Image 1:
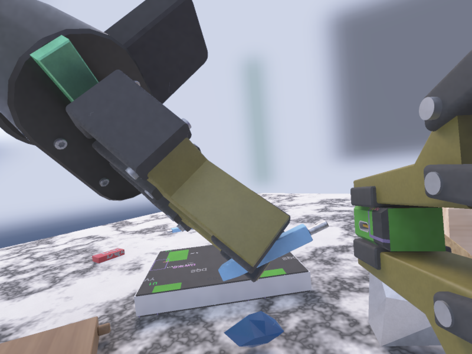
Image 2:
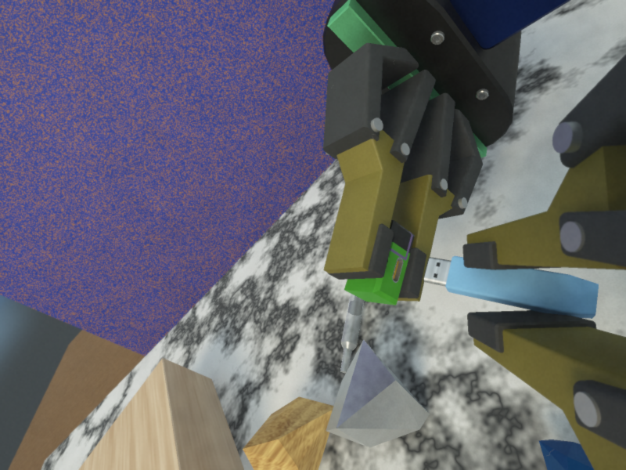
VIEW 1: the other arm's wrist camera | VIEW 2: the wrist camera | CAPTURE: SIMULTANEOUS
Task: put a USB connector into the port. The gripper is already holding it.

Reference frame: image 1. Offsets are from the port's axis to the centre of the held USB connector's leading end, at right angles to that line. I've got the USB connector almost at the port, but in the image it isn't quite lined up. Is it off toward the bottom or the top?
top
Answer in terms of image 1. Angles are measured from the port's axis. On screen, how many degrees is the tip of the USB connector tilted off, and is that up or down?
25.1°, up
